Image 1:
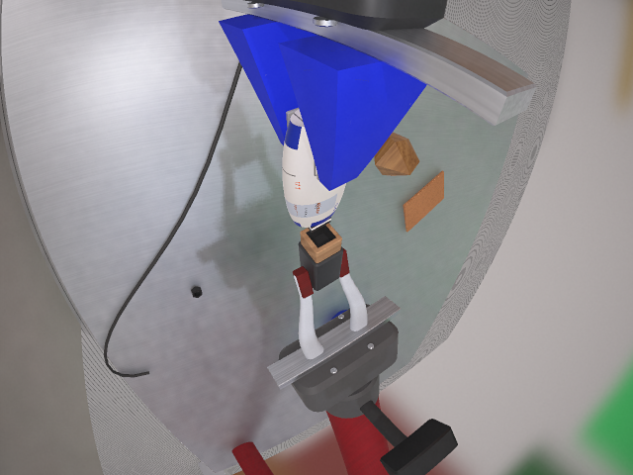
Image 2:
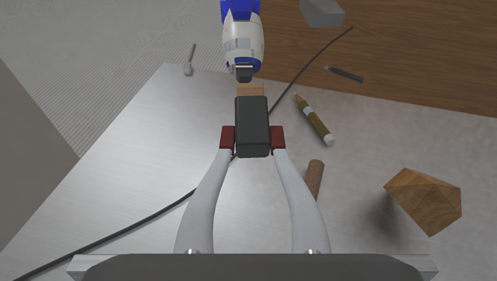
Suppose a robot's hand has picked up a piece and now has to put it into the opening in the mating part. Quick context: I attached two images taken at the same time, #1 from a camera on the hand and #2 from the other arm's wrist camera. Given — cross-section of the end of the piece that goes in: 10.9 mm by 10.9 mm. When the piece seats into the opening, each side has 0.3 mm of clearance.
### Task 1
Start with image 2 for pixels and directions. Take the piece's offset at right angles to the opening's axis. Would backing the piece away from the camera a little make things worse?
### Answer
Yes

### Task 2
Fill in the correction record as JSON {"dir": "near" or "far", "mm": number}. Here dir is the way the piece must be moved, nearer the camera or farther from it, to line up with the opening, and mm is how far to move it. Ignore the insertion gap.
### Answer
{"dir": "near", "mm": 1}

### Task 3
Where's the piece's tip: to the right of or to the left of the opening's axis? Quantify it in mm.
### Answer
left, 3 mm

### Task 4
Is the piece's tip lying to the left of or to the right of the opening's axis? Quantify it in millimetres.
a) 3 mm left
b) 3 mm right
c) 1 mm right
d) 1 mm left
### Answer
a

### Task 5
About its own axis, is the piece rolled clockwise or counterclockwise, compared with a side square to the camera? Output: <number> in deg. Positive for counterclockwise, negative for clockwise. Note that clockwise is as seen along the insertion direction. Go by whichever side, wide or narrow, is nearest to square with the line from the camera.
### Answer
1.3

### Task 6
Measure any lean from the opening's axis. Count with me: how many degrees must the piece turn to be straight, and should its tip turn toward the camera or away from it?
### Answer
3.3 degrees, toward the camera.
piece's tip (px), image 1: x=314, y=224
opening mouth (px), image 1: x=321, y=235
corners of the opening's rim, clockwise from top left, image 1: x=305, y=232, x=323, y=222, x=336, y=237, x=318, y=248
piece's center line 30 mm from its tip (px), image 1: x=316, y=181
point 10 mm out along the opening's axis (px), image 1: x=321, y=223
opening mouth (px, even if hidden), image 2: x=249, y=90
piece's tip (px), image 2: x=244, y=80
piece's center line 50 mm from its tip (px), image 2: x=242, y=23
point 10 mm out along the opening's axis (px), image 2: x=249, y=78
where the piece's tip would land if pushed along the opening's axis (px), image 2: x=244, y=92
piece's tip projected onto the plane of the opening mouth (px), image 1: x=314, y=236
